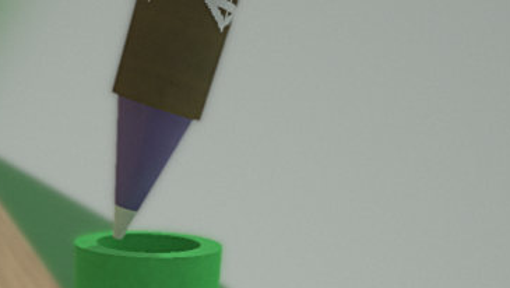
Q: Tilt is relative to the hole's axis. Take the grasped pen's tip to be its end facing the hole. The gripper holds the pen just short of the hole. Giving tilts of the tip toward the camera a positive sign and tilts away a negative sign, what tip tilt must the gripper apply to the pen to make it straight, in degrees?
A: +2°
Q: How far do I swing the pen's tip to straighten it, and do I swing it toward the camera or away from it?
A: 2°, toward the camera
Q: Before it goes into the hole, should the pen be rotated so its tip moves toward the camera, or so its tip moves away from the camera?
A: It should be rotated so its tip moves toward the camera.
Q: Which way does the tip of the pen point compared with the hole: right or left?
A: Left
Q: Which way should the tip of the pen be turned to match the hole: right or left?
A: Right
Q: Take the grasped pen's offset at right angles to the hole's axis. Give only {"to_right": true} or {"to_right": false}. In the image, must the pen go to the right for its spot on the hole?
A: {"to_right": true}
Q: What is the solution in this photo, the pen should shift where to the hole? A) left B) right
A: B
